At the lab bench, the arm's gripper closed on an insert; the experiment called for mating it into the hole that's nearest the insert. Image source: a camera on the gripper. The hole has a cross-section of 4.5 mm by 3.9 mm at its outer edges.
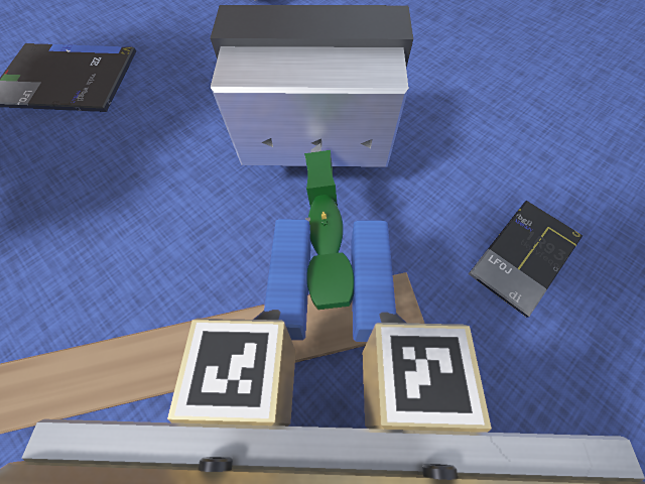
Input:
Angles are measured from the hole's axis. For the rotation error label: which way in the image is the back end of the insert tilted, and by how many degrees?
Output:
Right, 5°
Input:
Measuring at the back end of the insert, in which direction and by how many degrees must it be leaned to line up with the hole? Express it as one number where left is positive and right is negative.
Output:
+5°
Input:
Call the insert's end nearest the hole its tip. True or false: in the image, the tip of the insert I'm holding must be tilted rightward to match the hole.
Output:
True
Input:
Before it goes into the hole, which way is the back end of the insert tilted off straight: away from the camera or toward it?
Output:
The back end is tilted 13° toward the camera.
